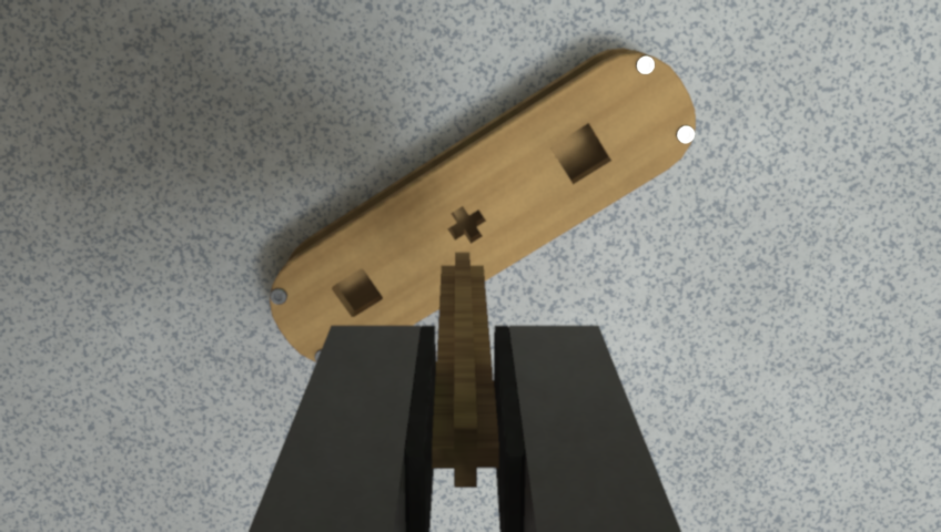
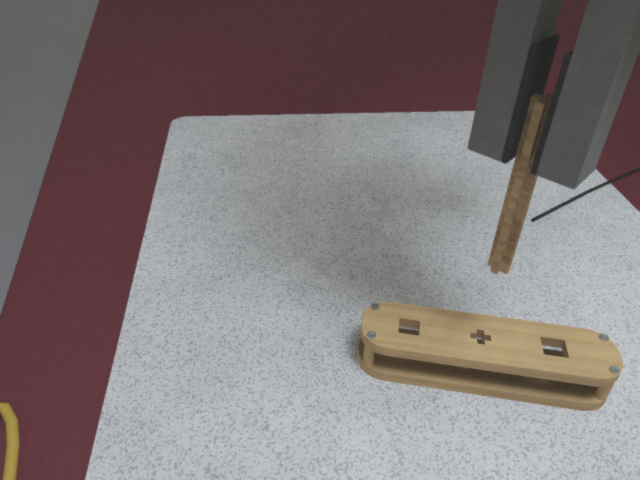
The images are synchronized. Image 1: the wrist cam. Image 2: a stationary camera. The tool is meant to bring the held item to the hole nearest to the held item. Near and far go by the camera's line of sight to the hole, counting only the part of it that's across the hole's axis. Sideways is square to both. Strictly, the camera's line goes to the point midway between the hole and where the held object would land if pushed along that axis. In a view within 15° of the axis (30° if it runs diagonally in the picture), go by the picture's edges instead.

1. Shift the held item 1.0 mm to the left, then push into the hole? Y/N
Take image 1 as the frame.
No. That move goes the wrong way. Tilt the held item's back end 2° toward the top of the picture, pivoting on its leading end. Twist it 33° anticlockwise, as seen from its back end. Move the held item 1.0 mm to the right. Then guide it straight in.
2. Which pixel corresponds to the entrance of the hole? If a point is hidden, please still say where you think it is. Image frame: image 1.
(466,224)
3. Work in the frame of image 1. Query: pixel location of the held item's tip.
(462,272)
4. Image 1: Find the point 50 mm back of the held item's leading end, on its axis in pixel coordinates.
(464,377)
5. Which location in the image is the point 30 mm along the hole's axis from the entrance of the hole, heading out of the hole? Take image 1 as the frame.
(467,258)
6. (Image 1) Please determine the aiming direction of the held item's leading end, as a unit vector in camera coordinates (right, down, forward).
[-0.01, -0.31, 0.95]
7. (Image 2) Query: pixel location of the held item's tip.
(498,267)
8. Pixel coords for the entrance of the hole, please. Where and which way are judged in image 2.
(480,336)
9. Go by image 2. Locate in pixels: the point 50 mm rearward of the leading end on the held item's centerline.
(527,162)
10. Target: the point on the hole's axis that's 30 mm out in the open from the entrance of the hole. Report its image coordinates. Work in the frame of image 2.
(495,287)
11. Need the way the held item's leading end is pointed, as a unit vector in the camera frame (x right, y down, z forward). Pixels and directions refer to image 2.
[-0.01, 0.78, 0.63]
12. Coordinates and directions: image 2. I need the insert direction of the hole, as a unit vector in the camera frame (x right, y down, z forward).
[-0.03, 0.80, 0.60]
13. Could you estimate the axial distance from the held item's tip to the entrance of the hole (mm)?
40.2 mm
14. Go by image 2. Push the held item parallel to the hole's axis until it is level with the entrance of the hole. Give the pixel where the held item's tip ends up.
(478,335)
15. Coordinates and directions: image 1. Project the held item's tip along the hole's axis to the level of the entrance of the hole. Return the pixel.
(462,225)
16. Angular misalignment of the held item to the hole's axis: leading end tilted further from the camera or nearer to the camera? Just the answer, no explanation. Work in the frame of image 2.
Further
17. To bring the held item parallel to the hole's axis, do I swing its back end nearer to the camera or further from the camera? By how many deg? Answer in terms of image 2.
Further, 2°
